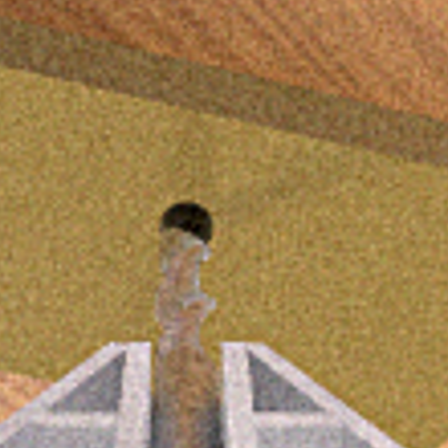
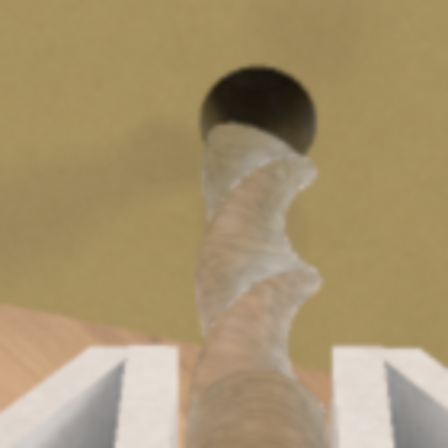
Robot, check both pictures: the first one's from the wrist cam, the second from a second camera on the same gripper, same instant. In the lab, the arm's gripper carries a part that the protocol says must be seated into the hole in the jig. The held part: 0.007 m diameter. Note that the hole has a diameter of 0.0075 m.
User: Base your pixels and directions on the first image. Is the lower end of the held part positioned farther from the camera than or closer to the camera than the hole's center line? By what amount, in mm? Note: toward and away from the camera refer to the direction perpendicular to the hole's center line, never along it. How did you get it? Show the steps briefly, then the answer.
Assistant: The first image: leading end at [185, 244], hole at [186, 227]
The second image: leading end at [259, 157], hole at [258, 122]
Let g be the gap along the axis, d the offset away from the first image's camera, and s the offset to the right in the first image
s ≈ -0.1 mm
In the first image it looks 2.2 mm out along the axis: 0.33 g + 0.94 d = 2.2
In the second image it looks 2.1 mm out along the axis: 0.33 g - 0.95 d = 2.1
Solving: g = 6.5 mm, d = 0.1 mm
Answer: 0.1 mm farther
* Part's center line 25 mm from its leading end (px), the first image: [185, 320]
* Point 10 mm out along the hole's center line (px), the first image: [186, 253]
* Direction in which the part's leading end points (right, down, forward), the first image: [-0.01, -0.44, 0.90]
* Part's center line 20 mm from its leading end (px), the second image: [258, 280]
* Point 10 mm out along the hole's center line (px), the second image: [257, 176]
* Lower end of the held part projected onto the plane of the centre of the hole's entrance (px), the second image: [259, 122]
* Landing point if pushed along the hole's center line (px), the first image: [185, 227]
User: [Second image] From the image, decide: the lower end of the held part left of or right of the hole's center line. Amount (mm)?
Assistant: 0.1 mm right
